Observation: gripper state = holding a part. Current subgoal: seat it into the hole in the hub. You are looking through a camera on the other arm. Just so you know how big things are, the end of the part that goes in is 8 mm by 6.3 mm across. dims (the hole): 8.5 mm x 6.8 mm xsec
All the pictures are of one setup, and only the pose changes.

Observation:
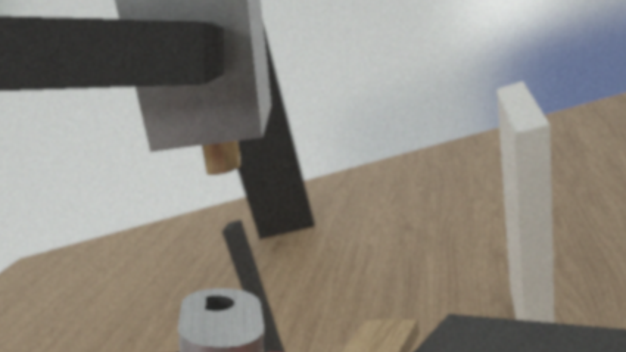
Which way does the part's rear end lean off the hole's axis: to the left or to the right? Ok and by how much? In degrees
Left, 9°
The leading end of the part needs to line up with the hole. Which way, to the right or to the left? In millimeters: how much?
Left, 1 mm
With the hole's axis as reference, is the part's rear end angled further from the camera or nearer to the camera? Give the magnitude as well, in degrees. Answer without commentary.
Nearer, 5°

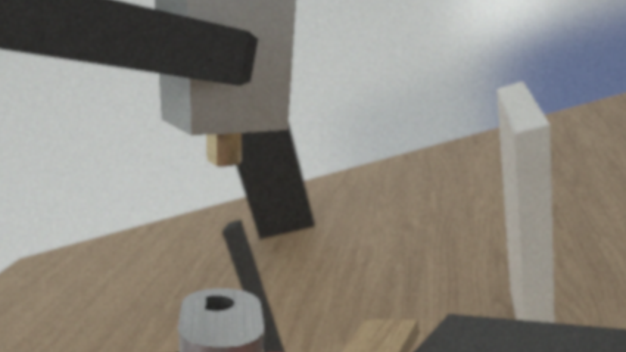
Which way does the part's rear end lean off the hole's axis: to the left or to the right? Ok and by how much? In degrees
0°
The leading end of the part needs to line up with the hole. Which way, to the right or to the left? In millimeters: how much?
Left, 1 mm
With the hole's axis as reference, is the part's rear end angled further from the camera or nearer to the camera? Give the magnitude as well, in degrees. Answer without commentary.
0°

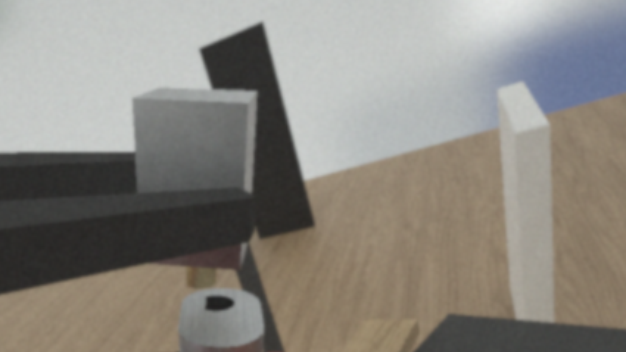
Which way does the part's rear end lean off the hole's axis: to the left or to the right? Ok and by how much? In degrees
Right, 2°
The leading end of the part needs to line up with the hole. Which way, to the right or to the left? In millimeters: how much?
Right, 4 mm
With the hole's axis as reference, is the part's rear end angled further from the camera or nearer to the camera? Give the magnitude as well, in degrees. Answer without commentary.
Further, 1°

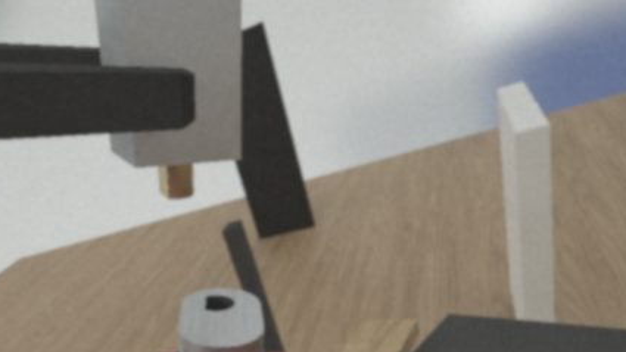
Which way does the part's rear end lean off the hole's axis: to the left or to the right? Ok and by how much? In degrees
Left, 1°
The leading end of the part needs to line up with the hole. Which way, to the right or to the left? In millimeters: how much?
Right, 8 mm
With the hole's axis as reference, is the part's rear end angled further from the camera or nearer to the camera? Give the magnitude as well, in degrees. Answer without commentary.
Further, 3°

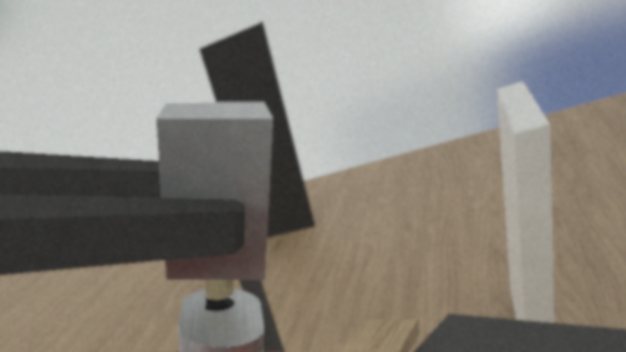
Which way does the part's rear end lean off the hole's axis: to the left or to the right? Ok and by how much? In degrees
0°
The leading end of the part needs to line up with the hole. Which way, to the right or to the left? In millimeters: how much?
0 mm
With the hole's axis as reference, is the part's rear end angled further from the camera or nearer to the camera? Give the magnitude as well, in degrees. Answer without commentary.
0°

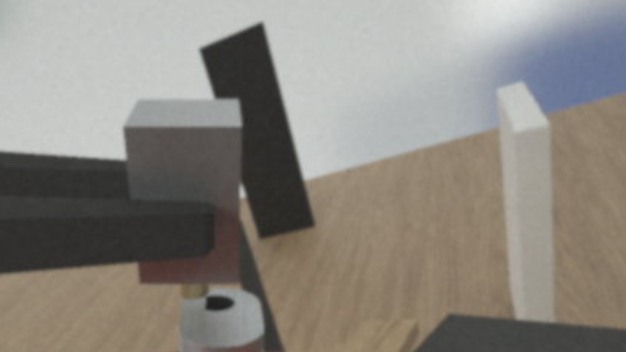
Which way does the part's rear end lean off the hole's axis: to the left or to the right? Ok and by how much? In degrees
0°
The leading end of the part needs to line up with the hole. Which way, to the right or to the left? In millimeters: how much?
Right, 5 mm
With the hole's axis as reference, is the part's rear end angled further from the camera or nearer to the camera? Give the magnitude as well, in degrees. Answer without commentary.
Nearer, 5°

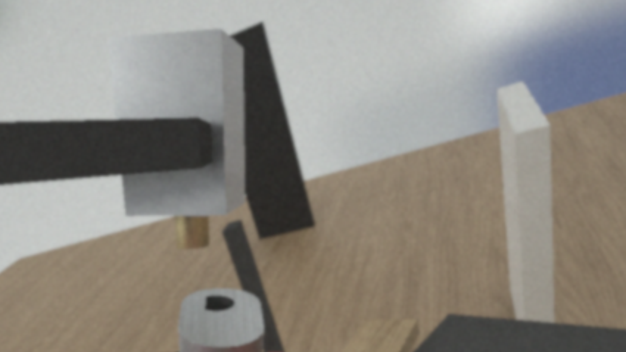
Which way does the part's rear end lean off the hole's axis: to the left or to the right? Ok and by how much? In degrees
Left, 1°
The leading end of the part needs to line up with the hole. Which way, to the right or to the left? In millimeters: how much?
Right, 5 mm
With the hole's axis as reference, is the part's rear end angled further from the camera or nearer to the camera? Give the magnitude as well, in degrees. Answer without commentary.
Further, 10°

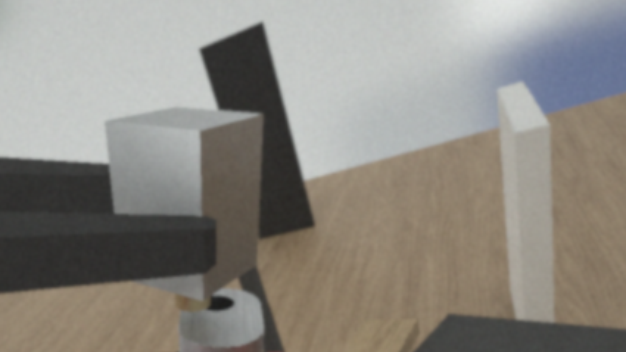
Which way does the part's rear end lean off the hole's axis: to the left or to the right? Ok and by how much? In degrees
0°
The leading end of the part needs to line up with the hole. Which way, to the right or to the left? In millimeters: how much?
Right, 5 mm
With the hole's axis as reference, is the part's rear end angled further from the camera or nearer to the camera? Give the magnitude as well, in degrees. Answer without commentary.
0°
